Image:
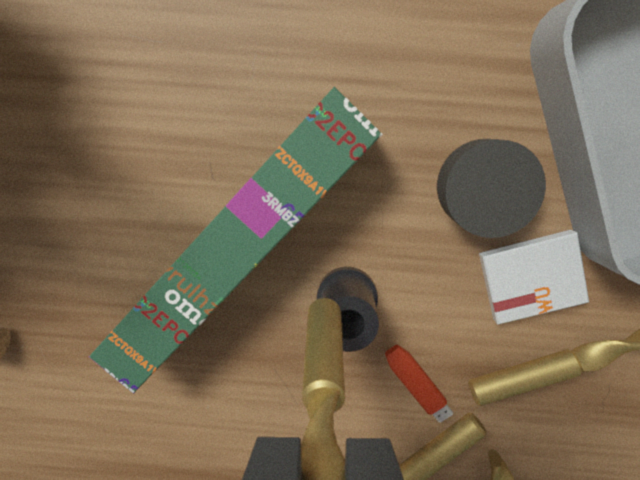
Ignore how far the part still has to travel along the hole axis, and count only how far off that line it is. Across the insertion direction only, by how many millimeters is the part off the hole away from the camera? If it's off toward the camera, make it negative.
-7.4 mm
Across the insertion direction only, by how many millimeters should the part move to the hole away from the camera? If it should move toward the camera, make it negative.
+7.4 mm
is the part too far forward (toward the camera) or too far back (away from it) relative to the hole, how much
too far forward, 7.4 mm
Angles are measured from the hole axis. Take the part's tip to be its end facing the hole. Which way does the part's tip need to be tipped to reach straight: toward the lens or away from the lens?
Away from the lens, by 9°.
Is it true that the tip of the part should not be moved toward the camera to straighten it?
Yes
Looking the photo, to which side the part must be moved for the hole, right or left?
Right
